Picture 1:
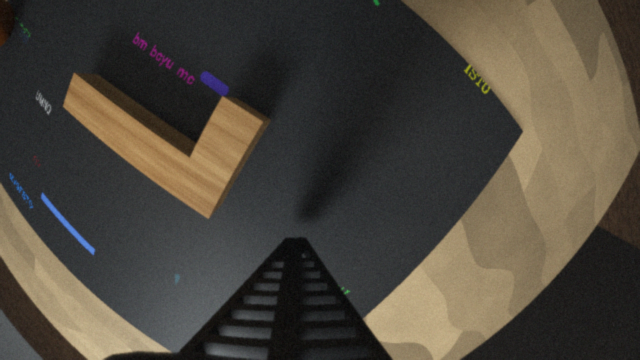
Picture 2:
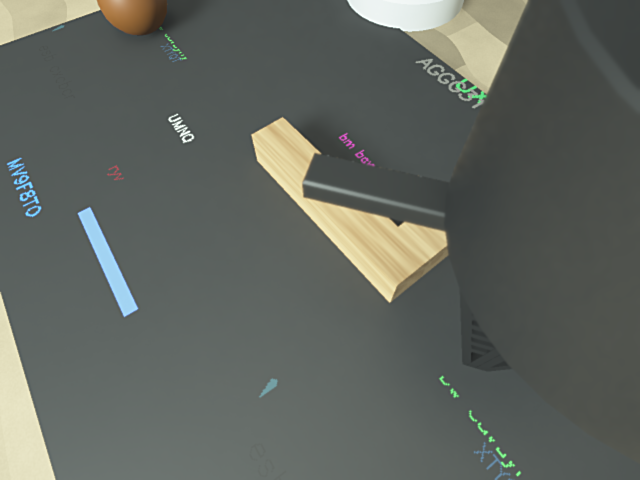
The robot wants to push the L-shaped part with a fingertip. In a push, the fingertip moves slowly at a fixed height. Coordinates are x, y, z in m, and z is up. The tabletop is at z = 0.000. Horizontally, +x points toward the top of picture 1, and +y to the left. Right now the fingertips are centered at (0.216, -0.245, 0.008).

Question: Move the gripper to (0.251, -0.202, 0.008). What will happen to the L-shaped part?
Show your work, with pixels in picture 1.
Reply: The push goes from (296, 241) to (205, 172).
In picture 1, it goes mostly left.
The center of mass is at (156, 135).
The push's line passes through the center of mass.
Pushing left, through the center of mass, slides it with almost no turn.
Answer: It slides along with almost no turn.
